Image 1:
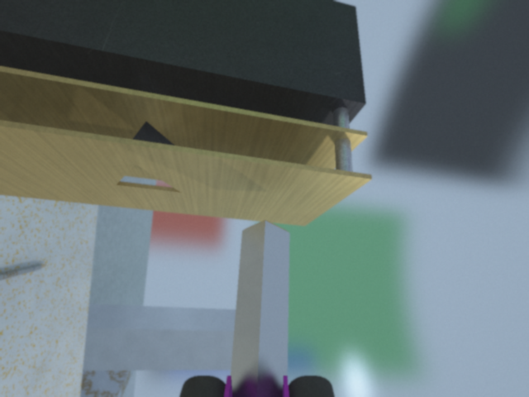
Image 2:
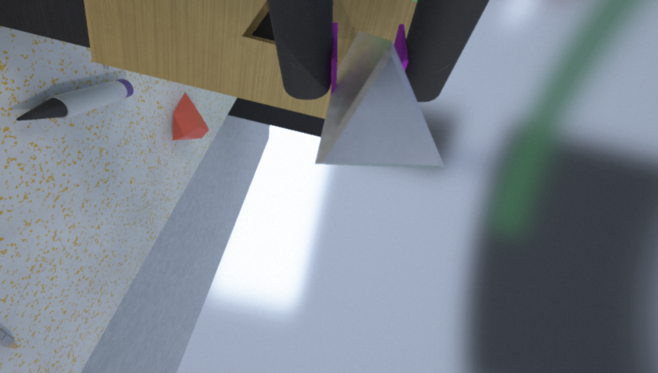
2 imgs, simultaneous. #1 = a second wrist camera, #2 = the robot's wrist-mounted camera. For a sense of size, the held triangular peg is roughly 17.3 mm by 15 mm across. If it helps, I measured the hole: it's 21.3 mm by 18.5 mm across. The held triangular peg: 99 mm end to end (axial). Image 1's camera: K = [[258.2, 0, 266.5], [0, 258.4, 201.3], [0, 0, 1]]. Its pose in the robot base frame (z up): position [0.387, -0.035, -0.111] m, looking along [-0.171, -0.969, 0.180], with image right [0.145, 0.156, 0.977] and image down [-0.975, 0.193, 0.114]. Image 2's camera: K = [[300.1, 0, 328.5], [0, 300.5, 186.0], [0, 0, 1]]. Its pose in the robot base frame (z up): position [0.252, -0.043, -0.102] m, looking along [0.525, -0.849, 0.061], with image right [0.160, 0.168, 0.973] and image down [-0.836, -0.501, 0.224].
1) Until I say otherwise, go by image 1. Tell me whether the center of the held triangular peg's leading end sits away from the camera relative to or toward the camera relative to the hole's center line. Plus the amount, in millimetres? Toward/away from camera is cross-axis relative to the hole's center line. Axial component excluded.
0 mm
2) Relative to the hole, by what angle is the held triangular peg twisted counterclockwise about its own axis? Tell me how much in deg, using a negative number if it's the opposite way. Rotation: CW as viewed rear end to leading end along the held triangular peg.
12.3
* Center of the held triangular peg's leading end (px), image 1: [265, 226]
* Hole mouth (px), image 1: [145, 181]
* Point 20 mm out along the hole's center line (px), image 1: [131, 243]
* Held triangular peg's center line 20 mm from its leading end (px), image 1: [262, 287]
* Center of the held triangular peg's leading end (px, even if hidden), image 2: [357, 57]
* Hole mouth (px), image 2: [267, 27]
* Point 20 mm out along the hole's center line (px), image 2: [254, 27]
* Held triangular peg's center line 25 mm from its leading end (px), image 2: [360, 64]
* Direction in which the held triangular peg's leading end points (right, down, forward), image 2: [0.05, -0.47, 0.88]
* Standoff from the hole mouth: 10 mm
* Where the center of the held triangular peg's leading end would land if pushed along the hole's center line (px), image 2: [357, 55]
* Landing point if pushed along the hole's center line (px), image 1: [267, 198]
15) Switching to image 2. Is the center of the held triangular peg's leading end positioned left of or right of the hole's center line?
Right
